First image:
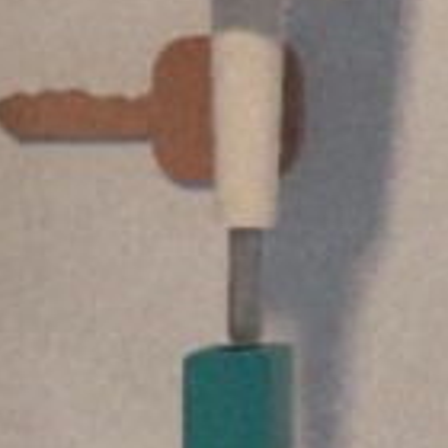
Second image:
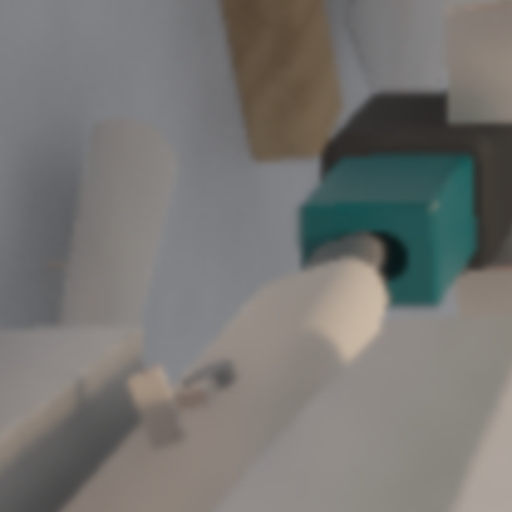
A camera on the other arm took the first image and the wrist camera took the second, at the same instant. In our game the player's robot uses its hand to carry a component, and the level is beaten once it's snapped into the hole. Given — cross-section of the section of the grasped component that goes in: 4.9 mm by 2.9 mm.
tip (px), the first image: (244, 338)
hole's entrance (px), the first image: (239, 348)
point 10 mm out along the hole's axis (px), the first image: (239, 233)
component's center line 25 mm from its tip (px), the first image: (247, 54)
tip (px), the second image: (347, 259)
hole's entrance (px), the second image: (368, 257)
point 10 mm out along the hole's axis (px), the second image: (329, 309)
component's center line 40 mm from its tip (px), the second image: (206, 488)
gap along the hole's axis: 0.0007 m
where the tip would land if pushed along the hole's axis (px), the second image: (349, 255)
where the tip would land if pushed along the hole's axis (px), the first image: (244, 346)
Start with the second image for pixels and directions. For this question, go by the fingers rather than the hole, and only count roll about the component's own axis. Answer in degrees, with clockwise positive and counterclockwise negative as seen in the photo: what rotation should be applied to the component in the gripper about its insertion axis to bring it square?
+17°
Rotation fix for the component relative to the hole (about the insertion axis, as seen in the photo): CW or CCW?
CW
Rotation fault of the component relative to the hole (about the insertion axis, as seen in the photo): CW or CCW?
CCW
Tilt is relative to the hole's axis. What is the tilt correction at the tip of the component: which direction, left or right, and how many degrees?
Right, 4°
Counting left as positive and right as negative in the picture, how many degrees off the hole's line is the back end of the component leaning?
-4°
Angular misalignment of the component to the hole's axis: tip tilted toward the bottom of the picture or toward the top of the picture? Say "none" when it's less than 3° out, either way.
none
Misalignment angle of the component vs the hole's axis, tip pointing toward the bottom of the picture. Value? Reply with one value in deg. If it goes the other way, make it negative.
1
